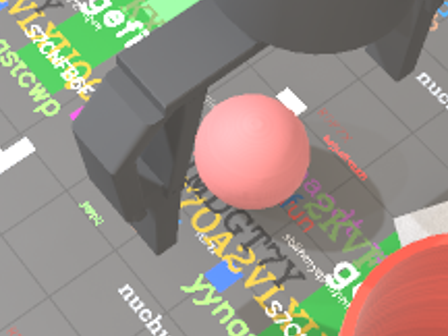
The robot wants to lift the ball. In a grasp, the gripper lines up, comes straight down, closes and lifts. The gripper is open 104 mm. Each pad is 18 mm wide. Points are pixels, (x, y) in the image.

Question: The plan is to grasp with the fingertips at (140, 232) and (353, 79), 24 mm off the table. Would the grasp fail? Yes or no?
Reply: No
